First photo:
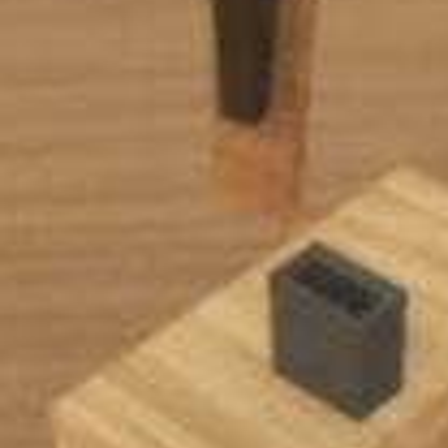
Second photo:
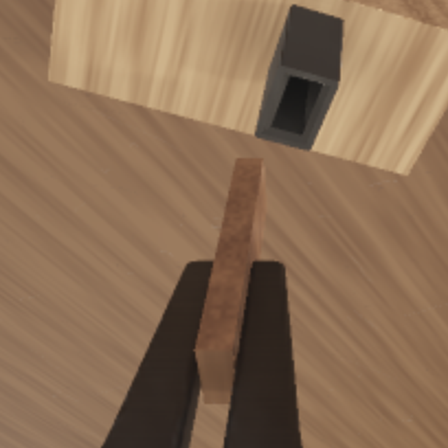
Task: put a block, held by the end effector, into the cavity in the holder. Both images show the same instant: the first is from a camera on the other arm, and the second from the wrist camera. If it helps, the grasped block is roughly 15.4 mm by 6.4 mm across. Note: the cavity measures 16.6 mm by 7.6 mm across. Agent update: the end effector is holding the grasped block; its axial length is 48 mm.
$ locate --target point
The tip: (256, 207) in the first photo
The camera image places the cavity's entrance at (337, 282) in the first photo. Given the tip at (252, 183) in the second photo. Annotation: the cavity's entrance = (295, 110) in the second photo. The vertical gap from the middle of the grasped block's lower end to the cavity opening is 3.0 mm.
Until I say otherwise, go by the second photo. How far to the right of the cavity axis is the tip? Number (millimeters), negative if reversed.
-7
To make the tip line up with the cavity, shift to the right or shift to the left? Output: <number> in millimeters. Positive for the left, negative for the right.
-7
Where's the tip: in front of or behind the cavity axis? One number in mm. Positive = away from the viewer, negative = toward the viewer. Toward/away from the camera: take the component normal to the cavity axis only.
23
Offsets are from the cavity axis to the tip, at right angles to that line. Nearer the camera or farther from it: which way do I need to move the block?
Nearer the camera.
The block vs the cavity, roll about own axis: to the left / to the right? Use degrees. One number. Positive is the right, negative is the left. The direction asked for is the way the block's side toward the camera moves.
-18.5
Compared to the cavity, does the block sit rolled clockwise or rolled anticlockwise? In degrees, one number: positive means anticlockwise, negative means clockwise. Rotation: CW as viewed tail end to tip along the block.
18.5
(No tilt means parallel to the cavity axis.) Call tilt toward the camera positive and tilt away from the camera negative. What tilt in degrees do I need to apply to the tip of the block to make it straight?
+6.2°
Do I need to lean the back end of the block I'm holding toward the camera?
No.
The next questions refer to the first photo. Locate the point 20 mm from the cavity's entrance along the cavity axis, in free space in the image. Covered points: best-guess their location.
(337, 189)
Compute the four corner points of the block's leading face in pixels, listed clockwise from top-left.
(225, 184), (301, 210), (287, 230), (211, 204)
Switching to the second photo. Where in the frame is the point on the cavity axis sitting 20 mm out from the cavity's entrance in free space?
(284, 180)
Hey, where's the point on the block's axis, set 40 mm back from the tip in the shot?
(224, 338)
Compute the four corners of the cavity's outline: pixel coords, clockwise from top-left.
(289, 79), (322, 88), (301, 139), (269, 131)
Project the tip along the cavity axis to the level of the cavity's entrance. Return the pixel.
(254, 173)
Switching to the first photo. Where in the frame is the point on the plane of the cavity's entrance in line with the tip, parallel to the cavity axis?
(256, 220)
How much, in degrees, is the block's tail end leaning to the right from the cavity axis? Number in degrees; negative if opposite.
4.2
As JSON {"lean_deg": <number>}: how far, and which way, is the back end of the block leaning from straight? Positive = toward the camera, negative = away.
{"lean_deg": 4.7}
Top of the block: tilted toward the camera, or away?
Toward
